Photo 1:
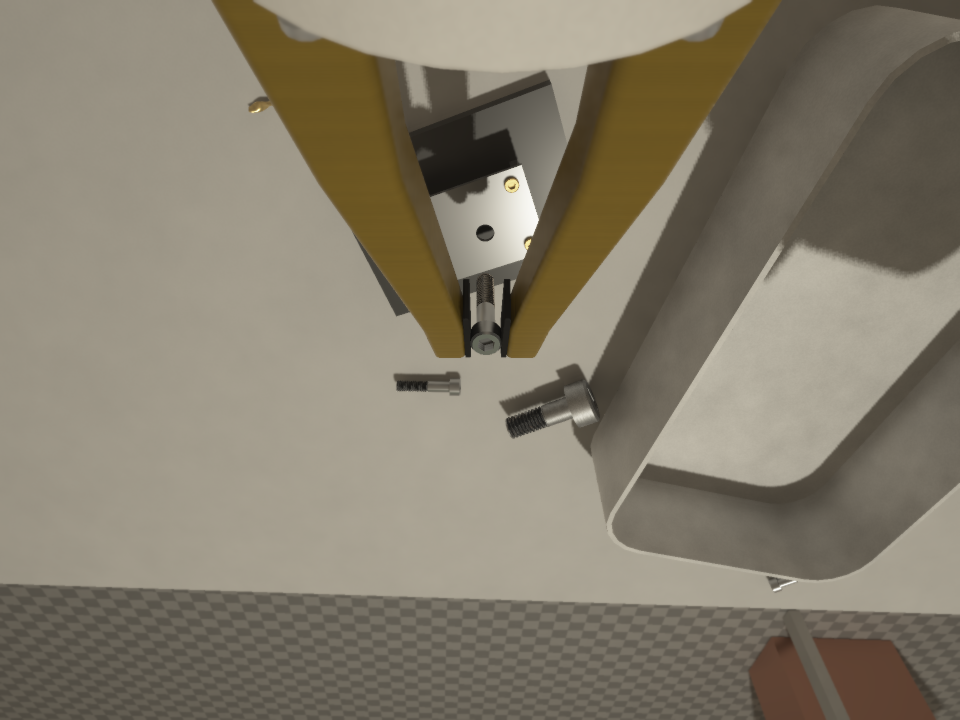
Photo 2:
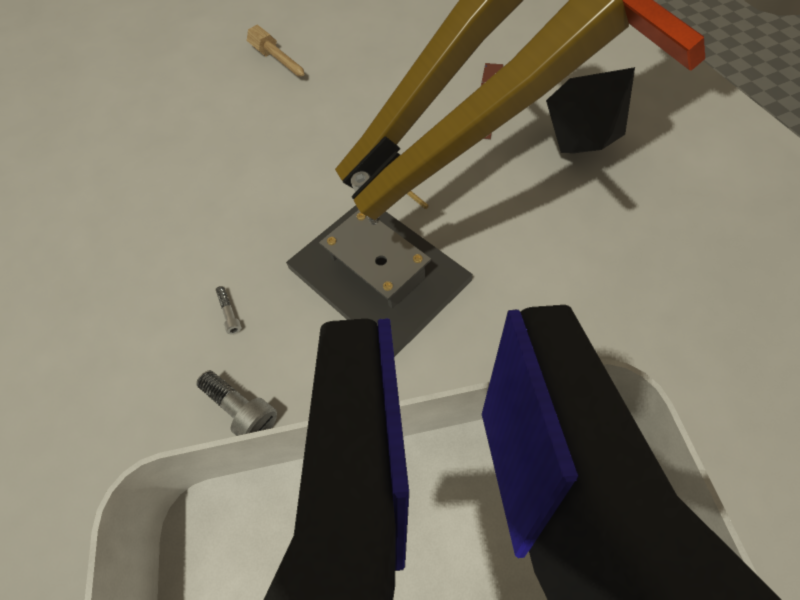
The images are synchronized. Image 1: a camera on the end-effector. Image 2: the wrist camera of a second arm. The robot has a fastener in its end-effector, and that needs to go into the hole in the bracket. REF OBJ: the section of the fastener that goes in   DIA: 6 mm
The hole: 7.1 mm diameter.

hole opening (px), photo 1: (485, 233)
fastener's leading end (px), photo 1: (485, 280)
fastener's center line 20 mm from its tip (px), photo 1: (485, 317)
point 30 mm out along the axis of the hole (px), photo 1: (485, 269)
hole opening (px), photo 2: (380, 260)
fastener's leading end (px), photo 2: (374, 220)
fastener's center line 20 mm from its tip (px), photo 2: (366, 196)
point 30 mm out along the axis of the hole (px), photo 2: (375, 229)
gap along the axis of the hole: 37.5 mm
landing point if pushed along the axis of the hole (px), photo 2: (381, 260)
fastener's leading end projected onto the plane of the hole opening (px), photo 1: (485, 233)
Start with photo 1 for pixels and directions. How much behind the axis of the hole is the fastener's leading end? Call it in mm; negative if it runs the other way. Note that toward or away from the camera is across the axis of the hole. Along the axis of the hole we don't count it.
0.0
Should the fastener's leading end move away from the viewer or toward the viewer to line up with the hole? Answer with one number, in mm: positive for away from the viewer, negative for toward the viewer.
0.0
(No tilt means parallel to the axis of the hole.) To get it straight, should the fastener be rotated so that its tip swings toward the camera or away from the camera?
Away from the camera
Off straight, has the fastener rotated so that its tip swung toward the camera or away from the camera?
Toward the camera
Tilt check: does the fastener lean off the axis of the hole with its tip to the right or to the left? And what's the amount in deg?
0°
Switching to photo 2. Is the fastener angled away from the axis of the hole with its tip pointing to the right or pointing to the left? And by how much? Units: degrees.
right, 5°
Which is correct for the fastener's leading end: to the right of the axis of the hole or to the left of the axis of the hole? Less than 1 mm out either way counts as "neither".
neither
